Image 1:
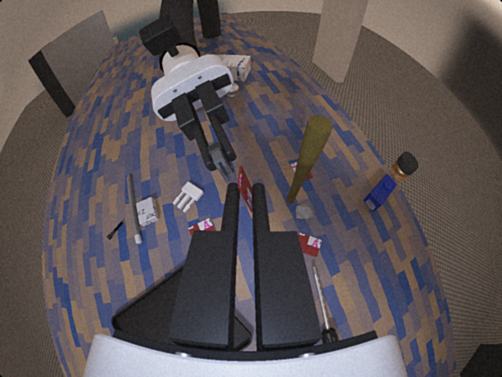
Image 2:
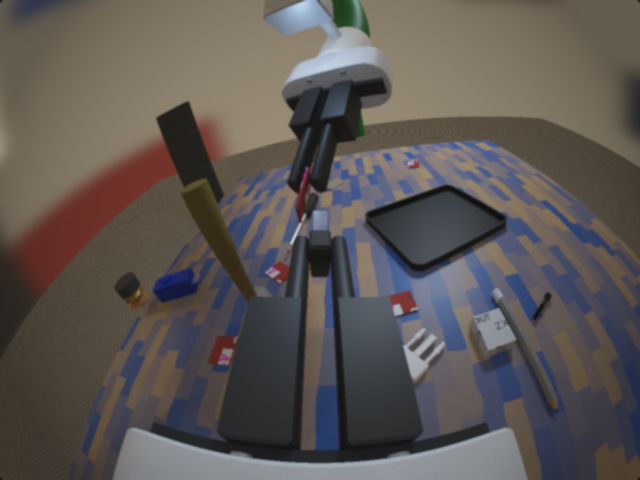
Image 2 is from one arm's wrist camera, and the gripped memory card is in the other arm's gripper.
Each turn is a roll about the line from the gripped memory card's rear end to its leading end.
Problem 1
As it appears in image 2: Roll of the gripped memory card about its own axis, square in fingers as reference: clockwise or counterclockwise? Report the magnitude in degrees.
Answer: Clockwise, 23°

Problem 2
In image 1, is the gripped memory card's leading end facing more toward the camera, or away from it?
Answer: Away

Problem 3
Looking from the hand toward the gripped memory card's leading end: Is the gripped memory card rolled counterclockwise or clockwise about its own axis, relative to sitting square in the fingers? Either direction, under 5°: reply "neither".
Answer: Counterclockwise
